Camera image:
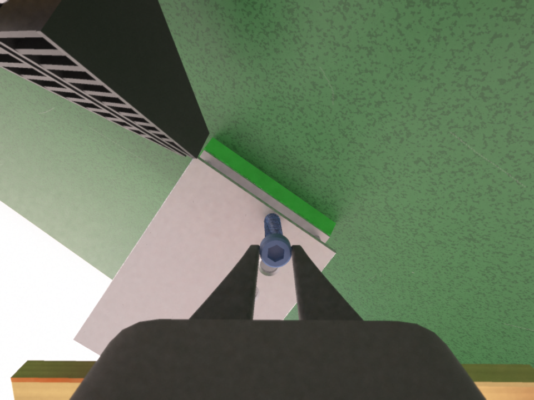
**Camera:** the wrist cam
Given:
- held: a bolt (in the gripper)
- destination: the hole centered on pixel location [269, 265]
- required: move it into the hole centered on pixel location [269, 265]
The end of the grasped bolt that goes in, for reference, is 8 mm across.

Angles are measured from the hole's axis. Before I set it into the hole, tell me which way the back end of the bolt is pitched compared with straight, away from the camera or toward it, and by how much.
Away from the camera by 1.8°
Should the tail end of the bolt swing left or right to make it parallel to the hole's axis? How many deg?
left, 2.4 degrees
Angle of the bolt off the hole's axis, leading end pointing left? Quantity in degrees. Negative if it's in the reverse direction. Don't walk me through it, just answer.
+2.4
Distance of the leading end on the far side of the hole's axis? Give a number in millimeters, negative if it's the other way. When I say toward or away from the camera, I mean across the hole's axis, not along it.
-23.4
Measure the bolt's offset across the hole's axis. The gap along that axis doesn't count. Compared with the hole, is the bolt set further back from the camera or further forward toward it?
Further forward
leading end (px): (272,220)
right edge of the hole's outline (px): (278,265)
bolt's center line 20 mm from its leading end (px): (273,235)
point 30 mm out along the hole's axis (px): (268,292)
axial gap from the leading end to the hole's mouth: 1.2 mm
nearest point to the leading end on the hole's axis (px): (269,266)
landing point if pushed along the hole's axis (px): (272,220)
